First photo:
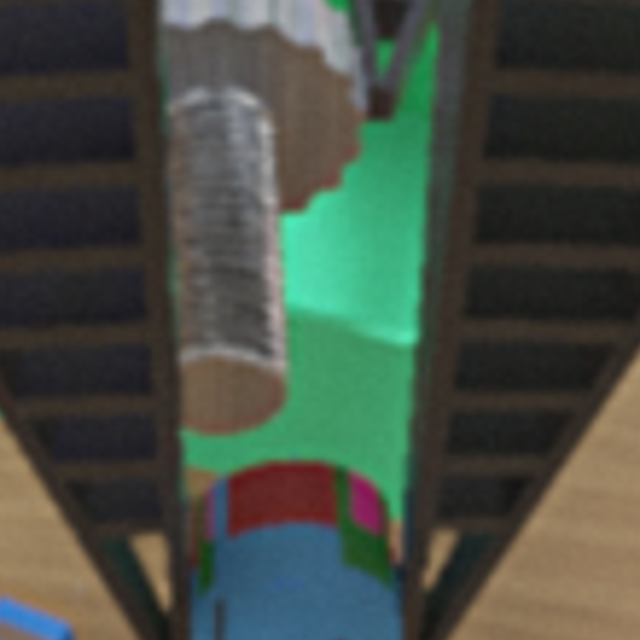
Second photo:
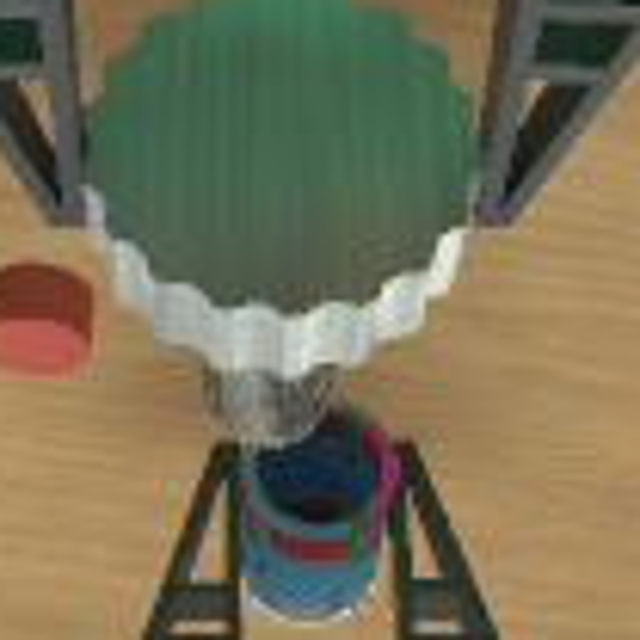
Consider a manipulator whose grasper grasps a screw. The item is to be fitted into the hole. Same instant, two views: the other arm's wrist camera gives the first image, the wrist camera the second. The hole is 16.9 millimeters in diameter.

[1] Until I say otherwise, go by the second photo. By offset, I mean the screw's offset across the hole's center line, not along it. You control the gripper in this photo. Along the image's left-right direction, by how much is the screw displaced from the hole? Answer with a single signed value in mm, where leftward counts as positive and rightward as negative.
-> +7 mm

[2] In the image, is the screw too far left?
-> Yes

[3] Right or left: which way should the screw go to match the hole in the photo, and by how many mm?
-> Right, 7 mm

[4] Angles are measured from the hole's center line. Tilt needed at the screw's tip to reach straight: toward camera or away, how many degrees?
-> Toward, 2°

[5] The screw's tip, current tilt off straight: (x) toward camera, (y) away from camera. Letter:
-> y
